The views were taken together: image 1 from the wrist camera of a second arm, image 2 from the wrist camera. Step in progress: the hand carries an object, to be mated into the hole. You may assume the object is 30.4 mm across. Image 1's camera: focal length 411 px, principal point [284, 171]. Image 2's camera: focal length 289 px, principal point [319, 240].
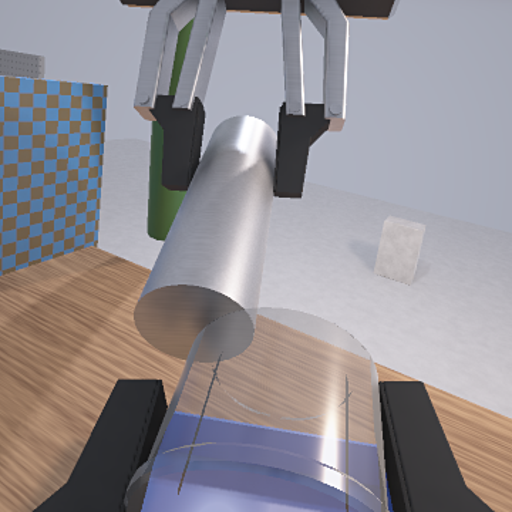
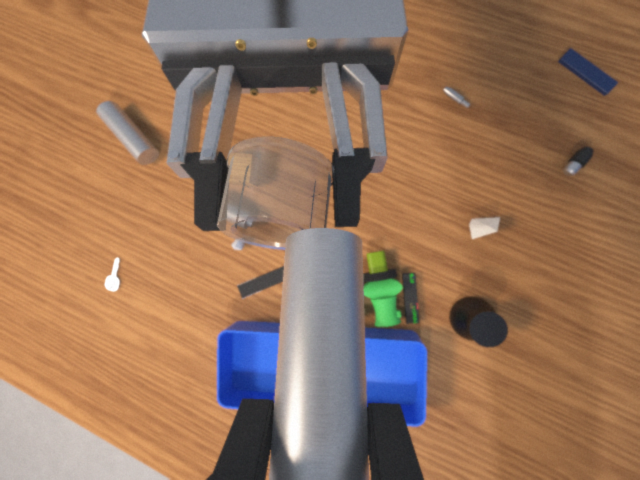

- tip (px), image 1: [194, 326]
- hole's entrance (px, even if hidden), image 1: [281, 374]
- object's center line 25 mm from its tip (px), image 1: [214, 255]
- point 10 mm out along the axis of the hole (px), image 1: [287, 340]
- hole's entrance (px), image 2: [272, 236]
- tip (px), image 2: [323, 243]
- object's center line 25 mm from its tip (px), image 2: [322, 306]
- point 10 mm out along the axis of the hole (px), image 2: [269, 258]
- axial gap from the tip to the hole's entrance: 3.7 mm
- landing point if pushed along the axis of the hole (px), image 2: [324, 234]
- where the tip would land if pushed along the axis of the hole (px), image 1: [189, 338]
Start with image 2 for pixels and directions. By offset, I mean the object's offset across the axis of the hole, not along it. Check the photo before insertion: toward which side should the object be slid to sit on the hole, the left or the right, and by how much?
The left, 21.6 mm
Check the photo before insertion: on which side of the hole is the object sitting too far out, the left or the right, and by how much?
The right, 21.6 mm
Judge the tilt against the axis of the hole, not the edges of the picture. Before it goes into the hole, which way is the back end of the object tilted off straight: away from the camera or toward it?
The back end is tilted 4.6° toward the camera.
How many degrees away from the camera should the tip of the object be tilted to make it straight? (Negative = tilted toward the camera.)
-4.6°
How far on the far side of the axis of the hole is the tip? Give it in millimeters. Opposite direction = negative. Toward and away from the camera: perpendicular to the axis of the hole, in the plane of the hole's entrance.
-11.5
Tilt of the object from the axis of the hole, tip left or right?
left
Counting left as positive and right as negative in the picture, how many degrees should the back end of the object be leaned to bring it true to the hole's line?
3.6°
